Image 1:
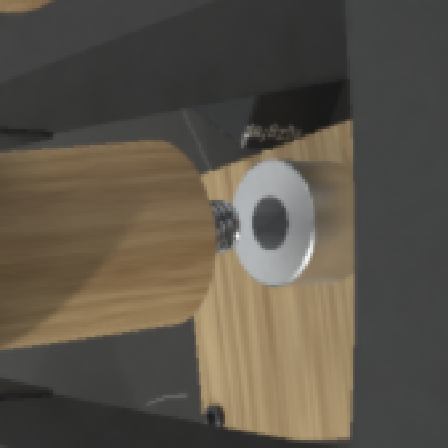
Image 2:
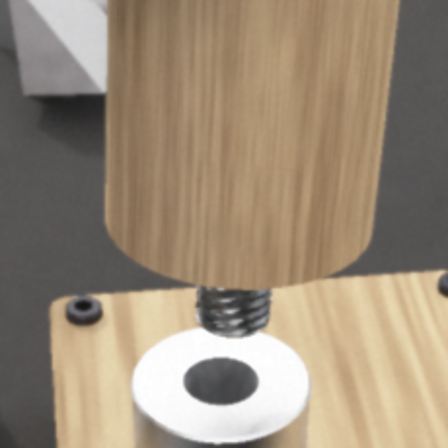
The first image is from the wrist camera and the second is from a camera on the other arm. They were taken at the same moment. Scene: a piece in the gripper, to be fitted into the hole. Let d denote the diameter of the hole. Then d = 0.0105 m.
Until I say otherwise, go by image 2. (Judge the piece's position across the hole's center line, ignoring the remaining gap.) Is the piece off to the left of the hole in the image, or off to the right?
It's off to the right.
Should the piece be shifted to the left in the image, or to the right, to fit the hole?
It should be shifted to the left.
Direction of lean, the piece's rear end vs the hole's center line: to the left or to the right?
Right
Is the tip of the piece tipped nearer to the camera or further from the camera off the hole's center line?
Nearer
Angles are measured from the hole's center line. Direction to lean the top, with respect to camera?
Toward the camera.
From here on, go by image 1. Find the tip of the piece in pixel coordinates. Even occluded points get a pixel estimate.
x=225, y=225
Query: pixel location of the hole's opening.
x=269, y=223
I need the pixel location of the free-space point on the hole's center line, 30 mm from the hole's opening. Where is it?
x=142, y=226
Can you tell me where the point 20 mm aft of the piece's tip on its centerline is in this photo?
x=135, y=235
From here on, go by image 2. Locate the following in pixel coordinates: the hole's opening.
x=220, y=380
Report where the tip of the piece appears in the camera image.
x=232, y=319
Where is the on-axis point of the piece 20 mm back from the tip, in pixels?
x=241, y=179
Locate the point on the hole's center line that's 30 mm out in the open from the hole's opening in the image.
x=223, y=186
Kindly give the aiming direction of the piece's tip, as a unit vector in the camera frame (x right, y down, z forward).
[-0.02, 0.74, 0.67]
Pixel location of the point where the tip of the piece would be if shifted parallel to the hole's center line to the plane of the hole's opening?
x=231, y=379
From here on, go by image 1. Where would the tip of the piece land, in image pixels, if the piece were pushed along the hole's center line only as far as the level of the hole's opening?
x=265, y=224
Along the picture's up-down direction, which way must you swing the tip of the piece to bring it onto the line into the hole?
Downward
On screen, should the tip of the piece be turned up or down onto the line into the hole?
down
